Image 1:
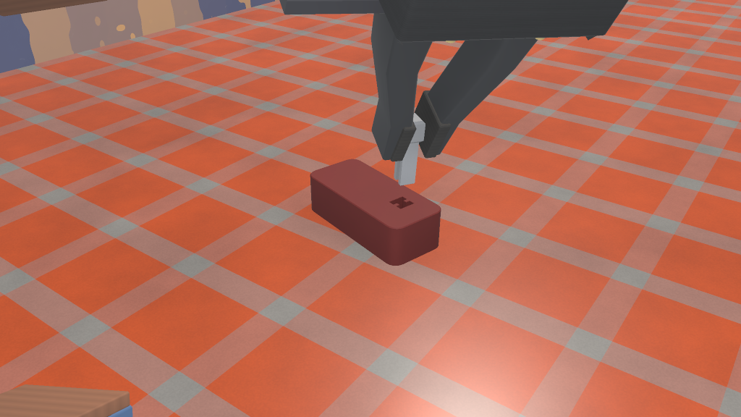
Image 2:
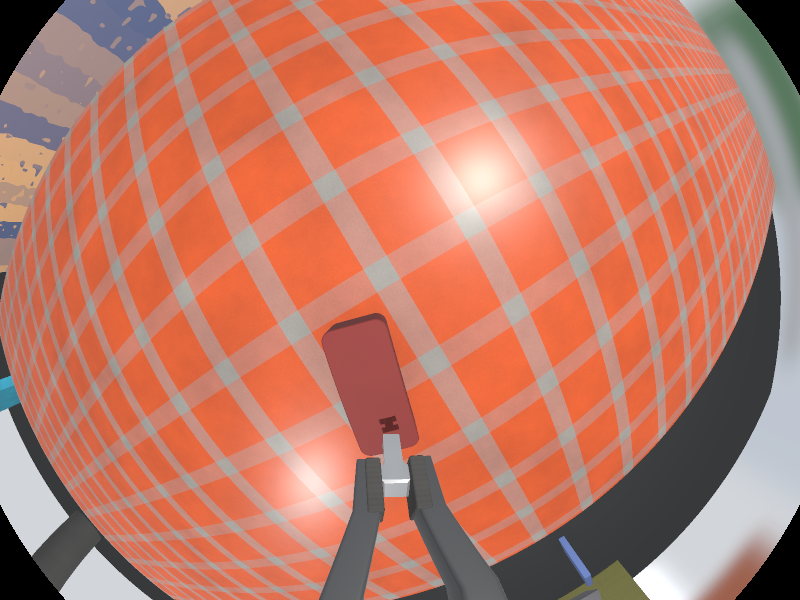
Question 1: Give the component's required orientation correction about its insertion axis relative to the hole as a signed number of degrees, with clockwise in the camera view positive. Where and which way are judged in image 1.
-17°

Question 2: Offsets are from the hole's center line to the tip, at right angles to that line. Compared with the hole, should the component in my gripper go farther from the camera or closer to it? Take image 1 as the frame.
It should go farther from the camera.

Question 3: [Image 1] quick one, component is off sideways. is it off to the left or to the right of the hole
to the right

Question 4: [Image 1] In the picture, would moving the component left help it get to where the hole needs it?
Yes

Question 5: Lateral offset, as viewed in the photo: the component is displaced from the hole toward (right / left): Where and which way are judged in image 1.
Right

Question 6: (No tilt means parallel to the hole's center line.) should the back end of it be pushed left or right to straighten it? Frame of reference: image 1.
left

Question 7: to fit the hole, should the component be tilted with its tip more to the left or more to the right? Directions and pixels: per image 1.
right

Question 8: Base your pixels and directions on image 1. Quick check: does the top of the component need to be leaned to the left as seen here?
Yes.

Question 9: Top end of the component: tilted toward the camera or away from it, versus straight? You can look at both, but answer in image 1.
Toward

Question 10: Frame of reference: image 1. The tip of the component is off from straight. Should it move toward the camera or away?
toward
